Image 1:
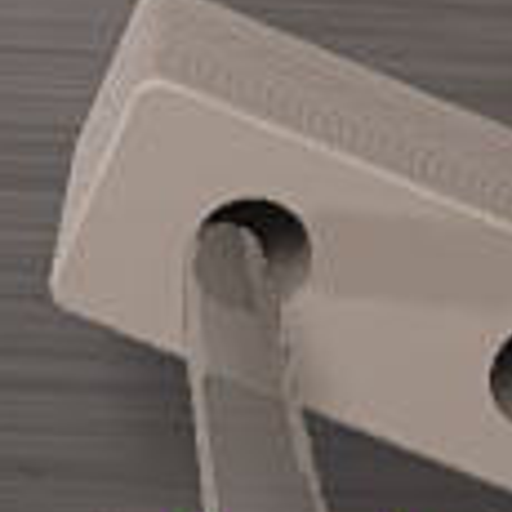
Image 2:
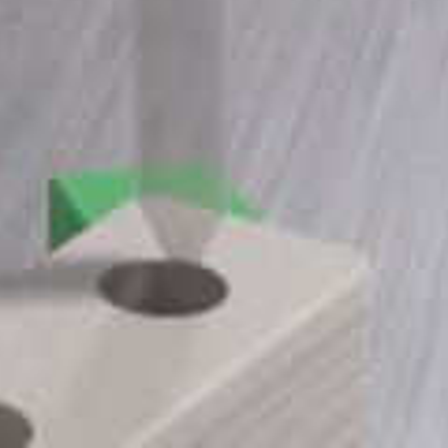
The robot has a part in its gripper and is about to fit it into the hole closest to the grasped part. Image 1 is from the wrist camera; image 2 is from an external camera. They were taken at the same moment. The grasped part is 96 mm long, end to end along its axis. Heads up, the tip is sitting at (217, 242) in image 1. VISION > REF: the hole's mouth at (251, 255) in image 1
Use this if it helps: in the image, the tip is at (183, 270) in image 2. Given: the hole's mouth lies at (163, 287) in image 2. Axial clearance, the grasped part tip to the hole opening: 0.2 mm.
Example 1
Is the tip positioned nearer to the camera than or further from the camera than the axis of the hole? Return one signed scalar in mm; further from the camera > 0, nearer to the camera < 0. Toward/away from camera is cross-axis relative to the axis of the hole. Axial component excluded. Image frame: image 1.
-1.6
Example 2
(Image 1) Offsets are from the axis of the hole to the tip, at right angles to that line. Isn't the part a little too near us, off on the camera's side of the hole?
Yes
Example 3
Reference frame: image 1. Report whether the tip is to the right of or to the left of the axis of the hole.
Left
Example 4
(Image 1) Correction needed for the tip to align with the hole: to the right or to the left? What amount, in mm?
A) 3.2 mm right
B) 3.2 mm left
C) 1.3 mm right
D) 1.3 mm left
A
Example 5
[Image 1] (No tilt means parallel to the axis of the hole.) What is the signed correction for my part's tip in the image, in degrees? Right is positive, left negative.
2°
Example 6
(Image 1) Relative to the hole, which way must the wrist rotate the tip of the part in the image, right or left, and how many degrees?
Right, 2 degrees
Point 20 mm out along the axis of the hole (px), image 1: (258, 324)
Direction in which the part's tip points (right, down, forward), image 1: [-0.07, -0.20, 0.98]
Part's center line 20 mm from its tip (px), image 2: (182, 68)
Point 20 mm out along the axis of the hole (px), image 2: (162, 80)
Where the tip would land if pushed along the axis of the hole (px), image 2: (183, 272)
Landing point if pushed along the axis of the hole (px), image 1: (217, 241)
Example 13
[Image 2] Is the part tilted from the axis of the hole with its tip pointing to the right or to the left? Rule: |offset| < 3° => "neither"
neither
